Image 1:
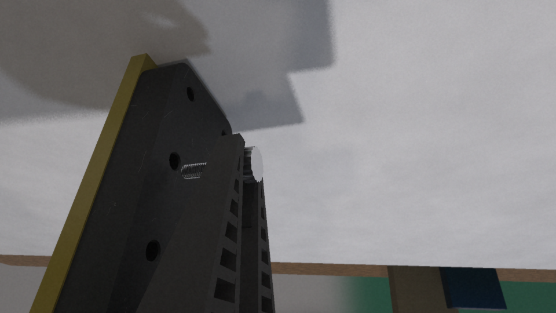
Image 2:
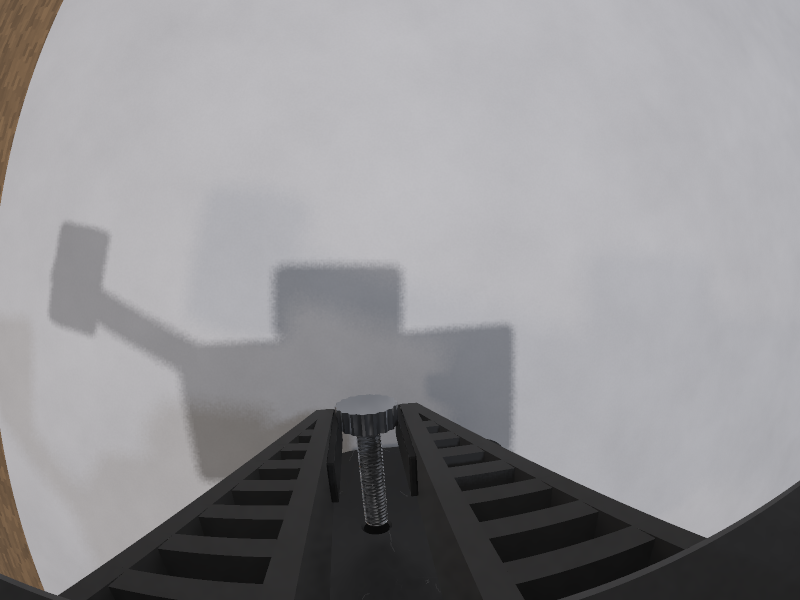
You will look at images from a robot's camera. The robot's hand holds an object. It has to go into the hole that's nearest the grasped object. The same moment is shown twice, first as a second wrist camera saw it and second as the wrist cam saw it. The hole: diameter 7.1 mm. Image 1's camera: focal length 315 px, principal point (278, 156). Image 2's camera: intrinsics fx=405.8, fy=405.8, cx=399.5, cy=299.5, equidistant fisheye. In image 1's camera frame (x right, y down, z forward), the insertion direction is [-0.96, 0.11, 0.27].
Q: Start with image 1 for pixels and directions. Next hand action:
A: Shift the object 5.0 mm up in the image and 2.9 mm farther from the camera. Then slide it straight in.
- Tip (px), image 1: (184, 172)
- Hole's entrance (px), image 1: (175, 161)
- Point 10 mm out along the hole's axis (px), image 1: (195, 158)
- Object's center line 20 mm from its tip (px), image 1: (227, 167)
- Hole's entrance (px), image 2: (376, 525)
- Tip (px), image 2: (376, 520)
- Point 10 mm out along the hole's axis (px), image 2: (373, 496)
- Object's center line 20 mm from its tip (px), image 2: (370, 453)
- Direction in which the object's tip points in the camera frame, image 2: [0.06, 1.00, 0.08]
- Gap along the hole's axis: 5.9 mm
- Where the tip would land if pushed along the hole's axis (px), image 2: (378, 537)
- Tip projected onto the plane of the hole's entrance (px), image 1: (172, 173)
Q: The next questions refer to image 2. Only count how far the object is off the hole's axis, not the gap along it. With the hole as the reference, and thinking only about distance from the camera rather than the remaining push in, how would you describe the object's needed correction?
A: Further from the camera
